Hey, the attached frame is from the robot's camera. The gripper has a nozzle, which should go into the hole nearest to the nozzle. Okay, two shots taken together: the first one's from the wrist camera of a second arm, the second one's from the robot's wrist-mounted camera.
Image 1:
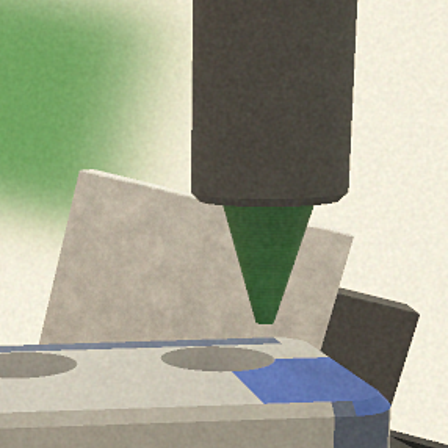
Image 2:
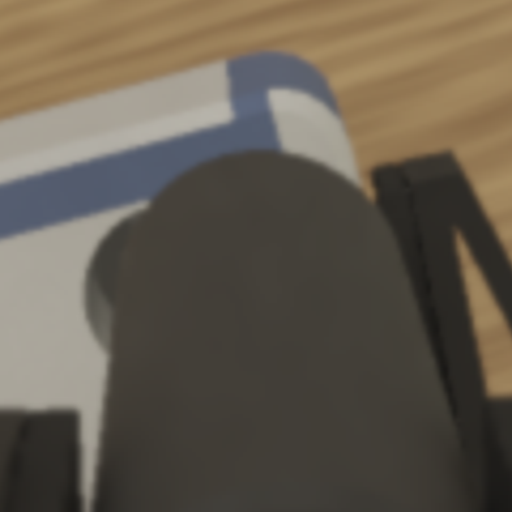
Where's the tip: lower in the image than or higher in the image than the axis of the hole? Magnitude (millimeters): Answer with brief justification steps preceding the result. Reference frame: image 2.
Tip at [256, 236], hole at [177, 294]
Gap along the axis ≈ 3.6 mm
Pushed straight in, it lands at [255, 226]
Its miss has a component of 68.5 px up in the image
Scale that way ≈ 13.78 px/mm
Offset = 68.5 / 13.78 = 5.0 mm
Answer: higher, 5.0 mm

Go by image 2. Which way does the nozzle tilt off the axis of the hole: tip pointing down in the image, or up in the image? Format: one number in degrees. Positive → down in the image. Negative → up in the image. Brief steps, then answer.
Tip at [256, 236]
50 mm back along its center line: [275, 442]
If it were straight, that would be at [273, 427]
The difference has a component of 15.8 px down in the image
At about 18.53 px/mm, that's 15.8 / 18.53 = 0.9 mm
Its tail end leans asin(0.9 / 50) = 1° that way, so its tip points up in the image
Answer: -1

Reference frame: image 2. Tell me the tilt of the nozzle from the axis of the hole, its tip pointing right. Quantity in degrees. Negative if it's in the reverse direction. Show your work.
Tip at [256, 236]
50 mm back along its center line: [275, 442]
If it were straight, that would be at [273, 427]
The difference has a component of 1.3 px right
At about 19.14 px/mm, that's 1.3 / 19.14 = 0.1 mm
Its tail end leans asin(0.1 / 50) = 0° that way
Answer: 0
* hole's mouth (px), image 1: [217, 358]
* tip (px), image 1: [264, 322]
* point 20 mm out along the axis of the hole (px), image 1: [220, 191]
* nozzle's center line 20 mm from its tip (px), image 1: [269, 158]
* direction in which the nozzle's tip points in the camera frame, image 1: [0.02, 0.97, 0.24]
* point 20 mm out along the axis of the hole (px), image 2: [175, 362]
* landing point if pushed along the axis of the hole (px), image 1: [264, 350]

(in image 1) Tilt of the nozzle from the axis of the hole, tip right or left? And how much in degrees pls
0°
